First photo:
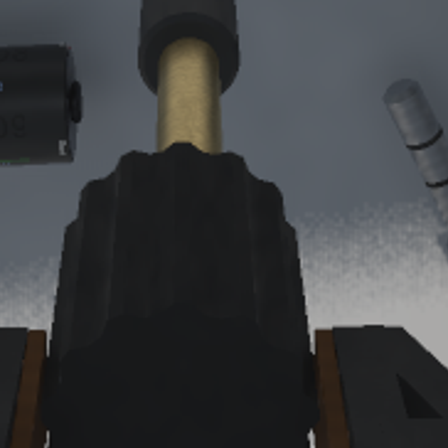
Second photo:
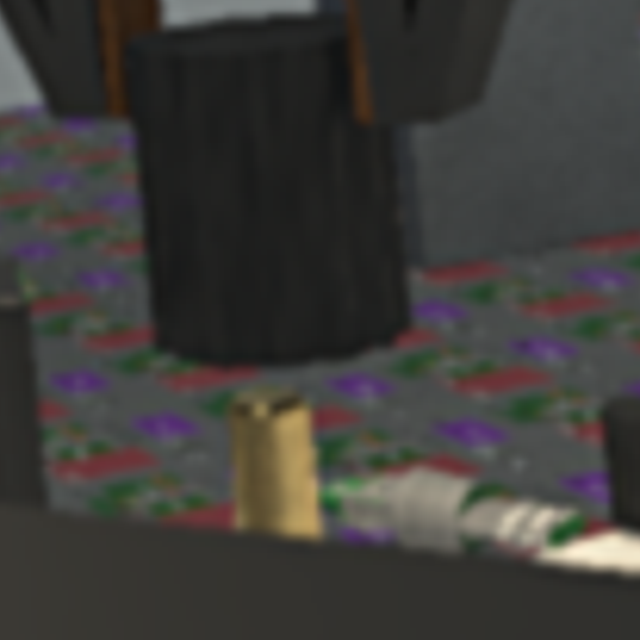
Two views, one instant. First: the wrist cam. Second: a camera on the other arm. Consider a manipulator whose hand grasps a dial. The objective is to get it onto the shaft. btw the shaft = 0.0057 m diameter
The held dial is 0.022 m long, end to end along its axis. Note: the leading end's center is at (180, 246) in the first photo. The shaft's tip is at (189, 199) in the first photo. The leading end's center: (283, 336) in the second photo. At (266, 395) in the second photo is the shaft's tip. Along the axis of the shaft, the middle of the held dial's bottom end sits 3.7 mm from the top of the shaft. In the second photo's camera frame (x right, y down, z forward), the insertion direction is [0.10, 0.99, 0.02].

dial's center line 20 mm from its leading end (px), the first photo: (179, 411)
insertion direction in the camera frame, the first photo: [-0.03, -0.28, 0.96]
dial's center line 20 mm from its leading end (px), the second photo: (255, 53)
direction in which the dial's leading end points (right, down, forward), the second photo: [0.10, 0.99, 0.03]
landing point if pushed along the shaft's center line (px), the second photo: (288, 388)
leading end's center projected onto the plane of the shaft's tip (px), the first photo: (180, 221)
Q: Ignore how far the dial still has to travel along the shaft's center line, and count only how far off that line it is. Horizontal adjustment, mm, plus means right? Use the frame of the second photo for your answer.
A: -1.6 mm
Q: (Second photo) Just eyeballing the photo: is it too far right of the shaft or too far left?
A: It's too far right.
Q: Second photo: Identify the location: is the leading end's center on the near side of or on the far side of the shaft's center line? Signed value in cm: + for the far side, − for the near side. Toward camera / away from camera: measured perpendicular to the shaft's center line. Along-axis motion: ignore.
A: +0.14
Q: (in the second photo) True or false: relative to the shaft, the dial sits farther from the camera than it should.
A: True
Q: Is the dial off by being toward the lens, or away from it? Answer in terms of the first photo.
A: Away from the lens, 2.0 mm.
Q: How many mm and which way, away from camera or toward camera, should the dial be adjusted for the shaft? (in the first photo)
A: 2.0 mm toward the camera.
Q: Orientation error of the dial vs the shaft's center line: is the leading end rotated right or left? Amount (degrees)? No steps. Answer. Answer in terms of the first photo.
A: 0°
